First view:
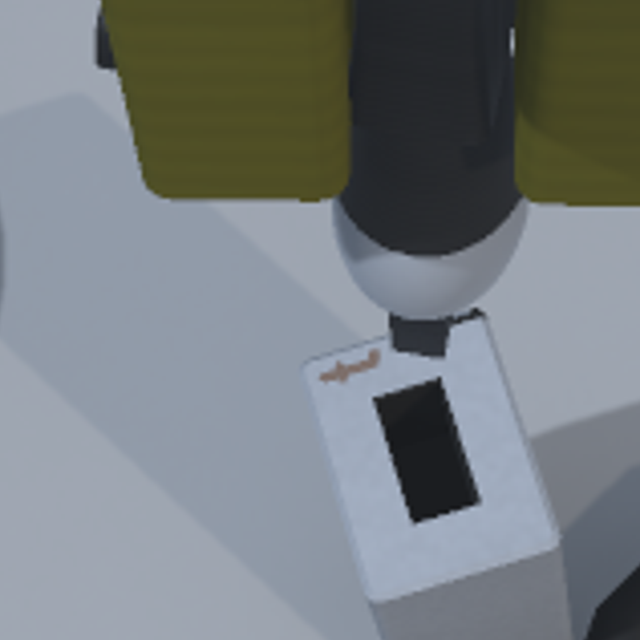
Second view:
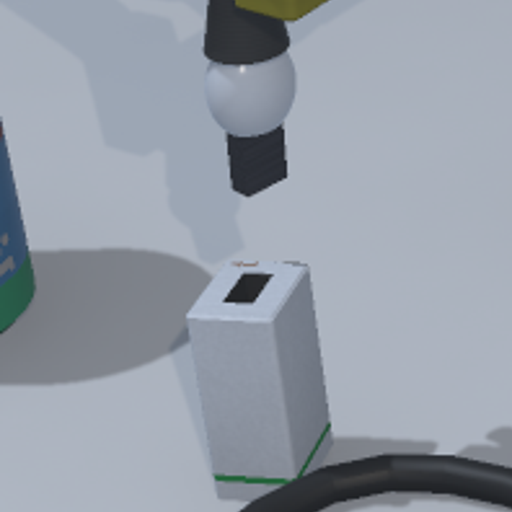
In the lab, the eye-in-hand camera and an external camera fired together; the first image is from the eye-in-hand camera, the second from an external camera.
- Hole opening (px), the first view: [426, 450]
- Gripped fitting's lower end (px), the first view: [429, 297]
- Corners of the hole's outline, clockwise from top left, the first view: [375, 399], [439, 380], [478, 502], [413, 521]
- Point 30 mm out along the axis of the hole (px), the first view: [372, 229]
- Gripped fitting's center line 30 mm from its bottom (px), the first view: [433, 39]
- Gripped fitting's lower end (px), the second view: [260, 184]
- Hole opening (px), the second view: [248, 288]
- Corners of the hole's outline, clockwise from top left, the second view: [244, 272], [272, 274], [252, 303], [223, 301]
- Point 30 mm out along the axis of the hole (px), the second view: [214, 68]
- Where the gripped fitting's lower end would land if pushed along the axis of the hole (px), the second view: [273, 277]
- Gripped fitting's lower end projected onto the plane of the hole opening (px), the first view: [448, 388]
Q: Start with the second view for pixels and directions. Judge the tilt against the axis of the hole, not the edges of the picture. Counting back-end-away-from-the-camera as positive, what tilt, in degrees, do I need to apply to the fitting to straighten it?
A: 5 degrees
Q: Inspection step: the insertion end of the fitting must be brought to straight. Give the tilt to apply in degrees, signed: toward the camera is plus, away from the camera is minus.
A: 5°
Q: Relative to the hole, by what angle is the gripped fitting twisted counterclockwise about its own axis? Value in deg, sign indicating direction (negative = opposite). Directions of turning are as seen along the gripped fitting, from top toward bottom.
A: -28
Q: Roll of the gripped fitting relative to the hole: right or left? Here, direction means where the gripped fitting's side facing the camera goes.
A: Left
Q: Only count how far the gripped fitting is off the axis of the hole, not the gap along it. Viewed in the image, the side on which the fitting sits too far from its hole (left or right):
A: Right
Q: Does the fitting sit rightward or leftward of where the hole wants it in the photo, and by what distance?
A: Rightward, 3.3 mm
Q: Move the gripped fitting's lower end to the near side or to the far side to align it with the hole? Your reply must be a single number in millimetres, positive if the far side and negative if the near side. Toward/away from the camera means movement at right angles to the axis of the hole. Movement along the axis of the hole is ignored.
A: -2.0
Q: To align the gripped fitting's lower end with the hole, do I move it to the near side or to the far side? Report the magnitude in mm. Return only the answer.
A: Near side, 2.0 mm
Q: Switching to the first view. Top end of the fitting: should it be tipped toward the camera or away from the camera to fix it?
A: away
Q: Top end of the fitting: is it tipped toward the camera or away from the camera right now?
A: toward
